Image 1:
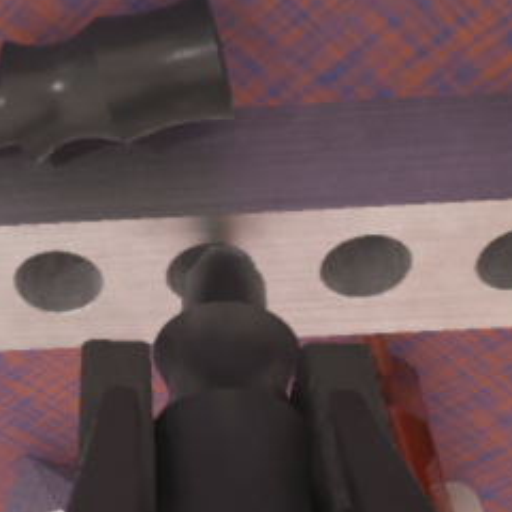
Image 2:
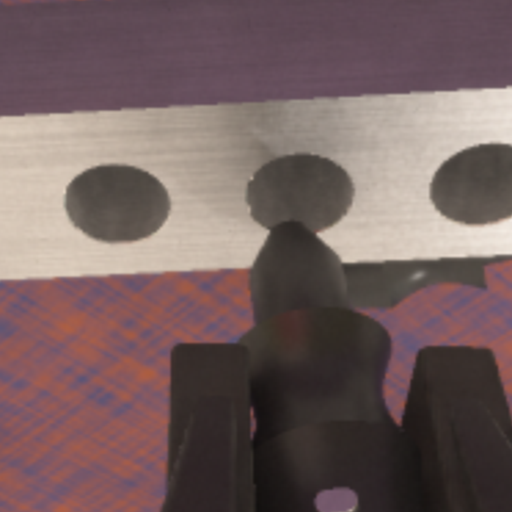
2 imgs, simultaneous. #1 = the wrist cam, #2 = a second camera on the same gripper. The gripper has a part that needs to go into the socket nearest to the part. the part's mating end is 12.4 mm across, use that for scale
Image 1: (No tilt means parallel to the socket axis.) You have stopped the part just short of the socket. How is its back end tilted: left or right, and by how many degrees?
Left, 3°
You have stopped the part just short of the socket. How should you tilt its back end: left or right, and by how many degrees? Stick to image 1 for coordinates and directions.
Right, 3°
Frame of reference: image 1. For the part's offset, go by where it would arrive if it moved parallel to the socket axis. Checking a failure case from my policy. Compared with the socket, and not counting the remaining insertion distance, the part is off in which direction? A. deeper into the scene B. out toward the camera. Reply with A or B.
B
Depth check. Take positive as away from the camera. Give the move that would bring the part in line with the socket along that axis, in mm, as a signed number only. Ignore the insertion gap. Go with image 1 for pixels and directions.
+5.2
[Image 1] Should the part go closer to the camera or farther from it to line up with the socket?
Farther
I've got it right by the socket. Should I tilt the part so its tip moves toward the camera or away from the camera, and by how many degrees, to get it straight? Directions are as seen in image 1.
Tip toward the camera, 5°
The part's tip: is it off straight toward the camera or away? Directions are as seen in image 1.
Away, by 5°.
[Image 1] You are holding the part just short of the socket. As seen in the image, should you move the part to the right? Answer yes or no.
No
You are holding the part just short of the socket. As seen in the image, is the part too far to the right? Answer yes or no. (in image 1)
Yes
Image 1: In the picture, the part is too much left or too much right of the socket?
Too much right
